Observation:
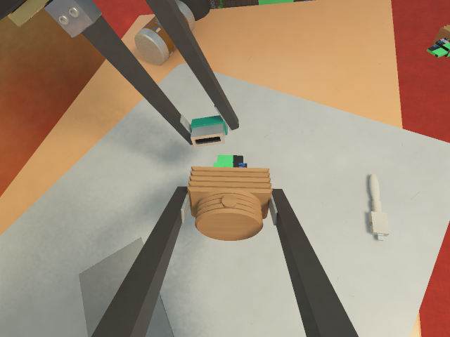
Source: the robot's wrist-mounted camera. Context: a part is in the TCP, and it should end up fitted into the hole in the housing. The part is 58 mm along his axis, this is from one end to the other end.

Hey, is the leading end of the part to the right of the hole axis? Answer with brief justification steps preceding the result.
Tip at x=230, y=156, hole at x=207, y=140
Gap along the axis ≈ 17.9 mm
Pushed straight in, it lands at x=230, y=141
Its miss has a component of 23.0 px right
Scale that way ≈ 1.33 px/mm
Offset = 23.0 / 1.33 = 17.3 mm
Final answer: yes

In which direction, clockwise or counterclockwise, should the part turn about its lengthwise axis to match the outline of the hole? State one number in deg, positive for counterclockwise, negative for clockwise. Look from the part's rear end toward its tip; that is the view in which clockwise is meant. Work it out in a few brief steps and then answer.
Across its tip, its midline runs from x=218, y=156 to x=242, y=156
Matched to the hole, that would run from x=218, y=158 to x=242, y=155
So it's rolled about 11° clockwise
Final answer: 11

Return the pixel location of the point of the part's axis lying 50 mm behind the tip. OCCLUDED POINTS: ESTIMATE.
x=229, y=215

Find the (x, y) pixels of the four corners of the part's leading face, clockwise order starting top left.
x=218, y=154, x=242, y=155, x=242, y=158, x=218, y=157

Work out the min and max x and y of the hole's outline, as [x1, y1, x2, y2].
[195, 137, 219, 143]

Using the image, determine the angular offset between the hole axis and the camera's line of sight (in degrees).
36 degrees
